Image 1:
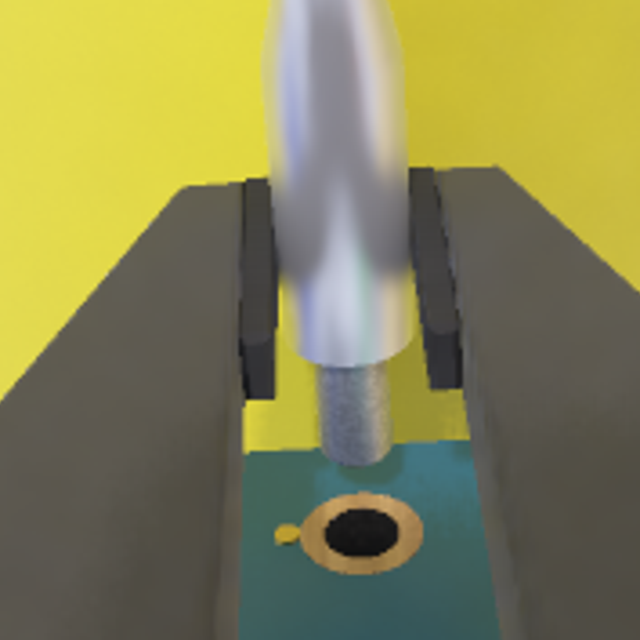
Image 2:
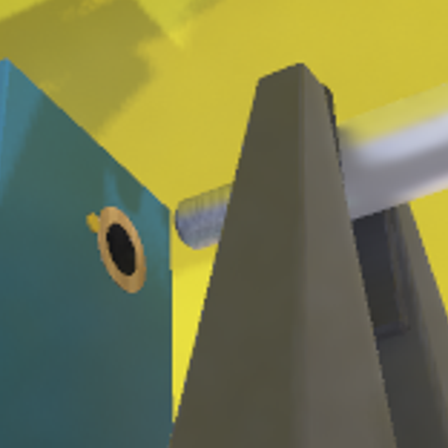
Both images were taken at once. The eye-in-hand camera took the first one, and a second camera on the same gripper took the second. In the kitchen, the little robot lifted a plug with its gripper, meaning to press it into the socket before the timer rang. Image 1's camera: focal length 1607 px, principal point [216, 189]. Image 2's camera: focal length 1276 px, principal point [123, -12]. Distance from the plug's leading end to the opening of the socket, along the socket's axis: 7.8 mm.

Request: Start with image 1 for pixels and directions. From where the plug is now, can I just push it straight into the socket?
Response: Yes. It's lined up and straight, so push it straight in.
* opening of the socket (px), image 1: [361, 533]
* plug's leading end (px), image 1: [356, 451]
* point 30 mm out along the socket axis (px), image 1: [337, 192]
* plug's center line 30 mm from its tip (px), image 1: [333, 90]
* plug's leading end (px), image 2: [183, 227]
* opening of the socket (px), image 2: [121, 249]
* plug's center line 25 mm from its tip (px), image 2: [399, 152]
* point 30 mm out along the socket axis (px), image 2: [372, 159]
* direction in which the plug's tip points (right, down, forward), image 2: [-0.84, 0.37, 0.40]
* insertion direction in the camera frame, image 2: [-0.83, 0.38, 0.40]
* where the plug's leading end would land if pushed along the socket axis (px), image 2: [121, 249]
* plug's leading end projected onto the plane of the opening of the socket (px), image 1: [362, 533]
